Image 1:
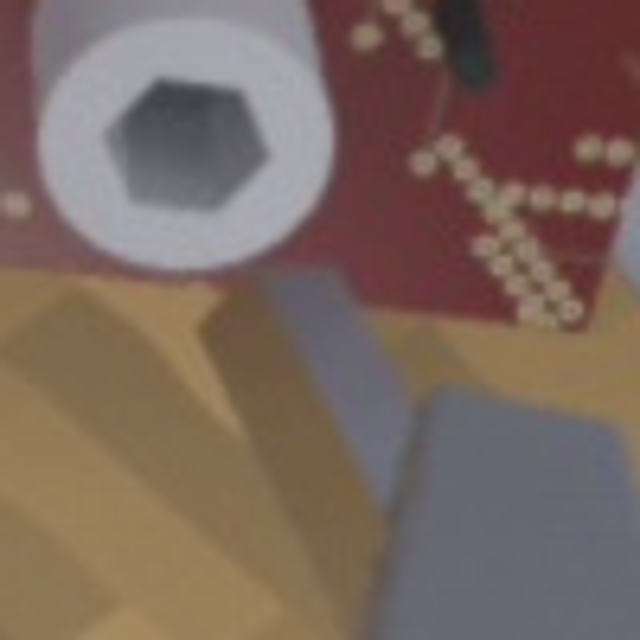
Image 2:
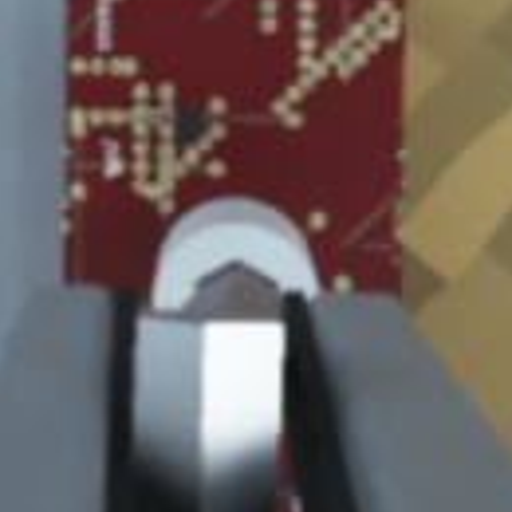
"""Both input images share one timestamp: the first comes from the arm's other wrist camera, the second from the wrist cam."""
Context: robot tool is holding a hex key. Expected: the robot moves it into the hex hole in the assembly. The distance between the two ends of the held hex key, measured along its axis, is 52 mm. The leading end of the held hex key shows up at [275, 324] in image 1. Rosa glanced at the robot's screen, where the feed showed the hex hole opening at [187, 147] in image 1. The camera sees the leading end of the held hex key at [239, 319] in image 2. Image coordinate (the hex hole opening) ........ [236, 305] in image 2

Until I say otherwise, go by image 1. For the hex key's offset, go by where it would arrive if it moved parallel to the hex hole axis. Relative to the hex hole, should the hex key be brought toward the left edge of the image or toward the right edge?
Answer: It should be brought toward the left edge.
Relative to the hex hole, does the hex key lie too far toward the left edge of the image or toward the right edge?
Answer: It lies too far toward the right edge.
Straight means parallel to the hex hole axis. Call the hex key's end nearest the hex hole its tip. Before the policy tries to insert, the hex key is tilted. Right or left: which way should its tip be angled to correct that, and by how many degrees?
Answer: Right, 11.2 degrees
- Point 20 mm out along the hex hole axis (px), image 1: [215, 349]
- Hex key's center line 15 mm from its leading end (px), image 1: [361, 486]
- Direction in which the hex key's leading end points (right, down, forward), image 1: [-0.37, -0.62, 0.69]
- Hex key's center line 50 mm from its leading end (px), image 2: [206, 406]
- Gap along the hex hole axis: 16.9 mm
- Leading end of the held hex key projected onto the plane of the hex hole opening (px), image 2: [237, 271]
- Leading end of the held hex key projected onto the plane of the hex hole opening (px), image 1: [247, 156]
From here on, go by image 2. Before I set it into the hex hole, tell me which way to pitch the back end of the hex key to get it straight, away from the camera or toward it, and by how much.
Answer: Away from the camera by 10.9°
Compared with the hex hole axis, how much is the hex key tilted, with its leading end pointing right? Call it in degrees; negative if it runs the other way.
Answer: +2.5
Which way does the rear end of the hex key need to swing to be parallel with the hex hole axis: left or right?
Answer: Right
